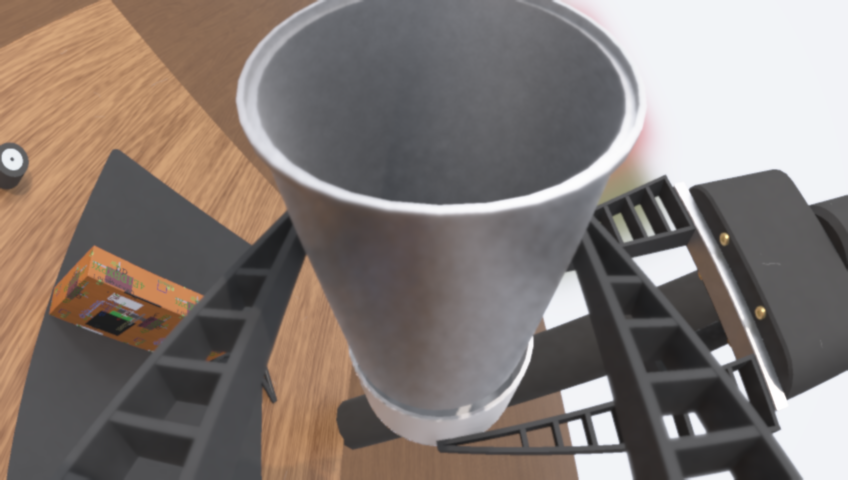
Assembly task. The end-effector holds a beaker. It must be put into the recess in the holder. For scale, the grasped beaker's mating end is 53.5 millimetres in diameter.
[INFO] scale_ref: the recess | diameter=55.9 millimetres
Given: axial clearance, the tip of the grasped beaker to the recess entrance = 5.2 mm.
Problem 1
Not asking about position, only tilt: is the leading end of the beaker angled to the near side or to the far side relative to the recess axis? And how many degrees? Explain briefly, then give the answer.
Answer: If it were straight, the beaker would be seen about 25° from end-on
It's seen about 25° from end-on
Its back end leans 25 - 25 = 0°
Answer: 0°
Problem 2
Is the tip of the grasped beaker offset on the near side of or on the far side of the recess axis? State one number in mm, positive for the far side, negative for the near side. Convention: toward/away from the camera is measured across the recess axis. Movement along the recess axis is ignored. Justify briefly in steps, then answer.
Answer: Leading end at (437, 324), recess at (440, 329)
Gap along the axis ≈ 5.2 mm
Pushed straight in, it lands at (437, 331)
Its miss has a component of 1.6 px to the near side
Scale that way ≈ 2.91 px/mm
Offset = 1.6 / 2.91 = 0.5 mm
Answer: -0.5
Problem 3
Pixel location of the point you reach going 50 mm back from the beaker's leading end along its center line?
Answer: (439, 222)
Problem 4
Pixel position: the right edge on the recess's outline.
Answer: (528, 331)
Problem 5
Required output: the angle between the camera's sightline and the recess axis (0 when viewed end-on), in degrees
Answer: 25°
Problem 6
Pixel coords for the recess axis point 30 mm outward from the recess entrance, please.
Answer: (442, 281)
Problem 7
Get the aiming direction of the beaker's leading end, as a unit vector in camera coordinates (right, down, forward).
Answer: [0.02, 0.58, 0.81]
